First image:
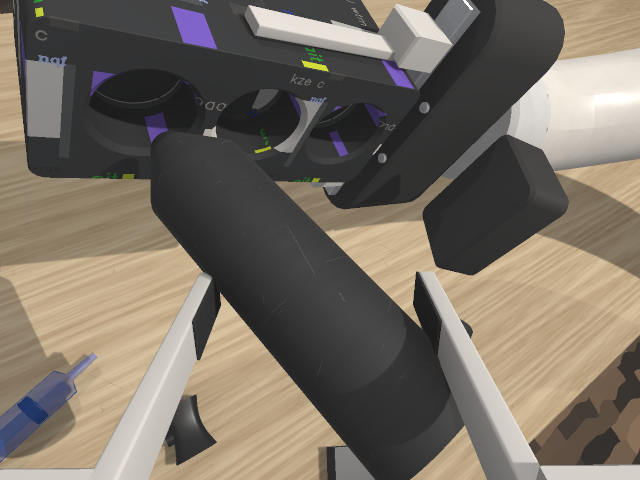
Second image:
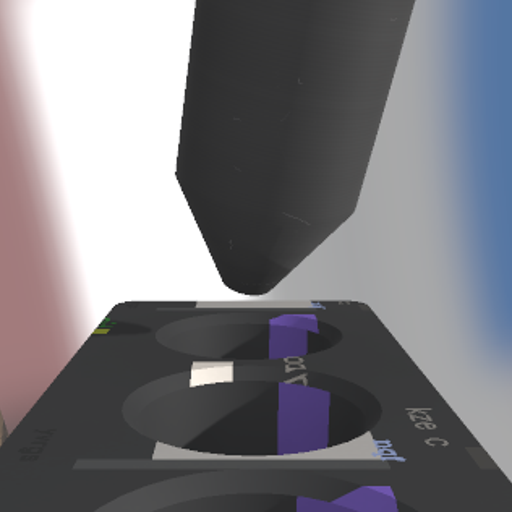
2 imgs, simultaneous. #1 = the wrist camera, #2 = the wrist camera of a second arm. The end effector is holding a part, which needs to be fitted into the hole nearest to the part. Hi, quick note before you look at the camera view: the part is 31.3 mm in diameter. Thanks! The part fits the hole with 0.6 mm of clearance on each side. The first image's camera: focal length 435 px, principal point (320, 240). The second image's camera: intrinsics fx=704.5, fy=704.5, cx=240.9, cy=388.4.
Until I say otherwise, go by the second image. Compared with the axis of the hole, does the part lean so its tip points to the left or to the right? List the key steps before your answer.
Tip at (247, 282)
30 mm back along its center line: (279, 119)
If it were straight, that would be at (247, 109)
The difference has a component of 31.4 px to the right
At about 5.98 px/mm, that's 31.4 / 5.98 = 5.3 mm
Its tail end leans asin(5.3 / 30) = 10° that way, so its tip points to the left
=> left
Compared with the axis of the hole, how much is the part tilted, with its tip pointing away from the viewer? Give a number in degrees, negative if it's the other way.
18
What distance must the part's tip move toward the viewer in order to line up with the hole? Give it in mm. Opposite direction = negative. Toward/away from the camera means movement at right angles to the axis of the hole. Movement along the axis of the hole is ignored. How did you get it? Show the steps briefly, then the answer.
The second image: tip at (247, 282), hole at (248, 333)
The first image: tip at (164, 143), hole at (147, 116)
Let g be the gap along the axis, d the offset away from the second image's camera, and s the offset to the right in the second image
s ≈ -0.4 mm
In the second image it looks 9.5 mm out along the axis: 0.97 g + 0.25 d = 9.5
In the first image it looks 2.9 mm across the axis (right is positive): -0.93 d + 0.36 s = 2.9
Solving: g = 10.6 mm, d = -3.3 mm
=> -3.3
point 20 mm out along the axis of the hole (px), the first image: (160, 166)
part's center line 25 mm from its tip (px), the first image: (212, 195)
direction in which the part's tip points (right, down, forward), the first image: [-0.66, -0.67, 0.32]
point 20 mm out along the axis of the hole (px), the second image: (249, 229)
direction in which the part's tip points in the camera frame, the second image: [-0.17, 0.78, 0.60]
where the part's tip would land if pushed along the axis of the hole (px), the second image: (246, 337)
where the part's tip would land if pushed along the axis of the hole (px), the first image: (157, 118)
